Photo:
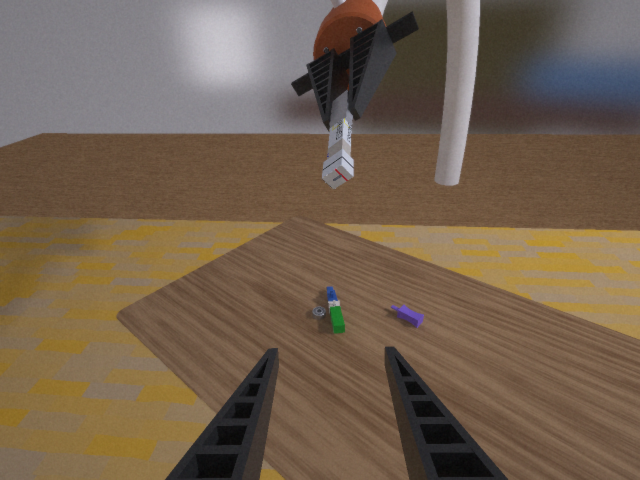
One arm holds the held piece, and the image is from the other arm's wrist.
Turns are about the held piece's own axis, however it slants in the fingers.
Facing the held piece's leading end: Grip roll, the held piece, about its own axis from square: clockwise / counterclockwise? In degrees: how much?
counterclockwise, 11°
